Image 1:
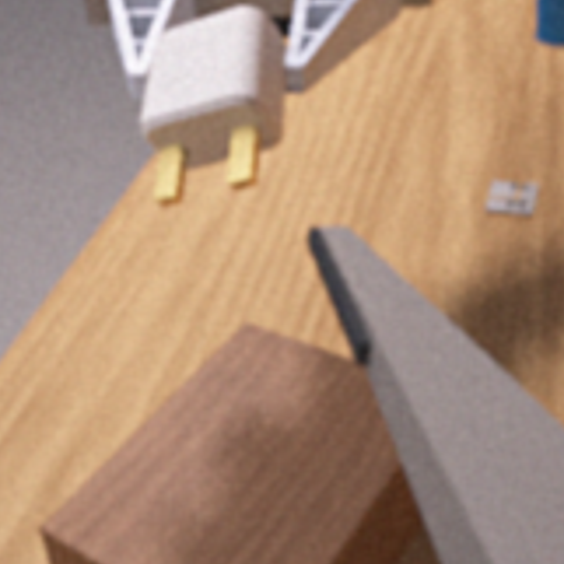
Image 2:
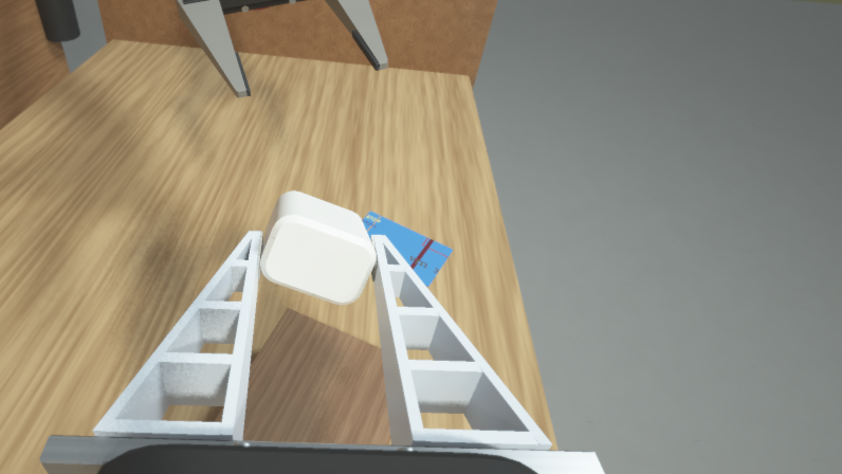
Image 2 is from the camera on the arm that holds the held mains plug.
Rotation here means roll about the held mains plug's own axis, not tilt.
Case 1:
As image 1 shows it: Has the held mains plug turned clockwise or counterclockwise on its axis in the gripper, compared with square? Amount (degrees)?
counterclockwise, 19°

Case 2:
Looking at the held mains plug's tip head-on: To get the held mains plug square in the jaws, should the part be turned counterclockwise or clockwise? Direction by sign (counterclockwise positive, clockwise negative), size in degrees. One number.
-19
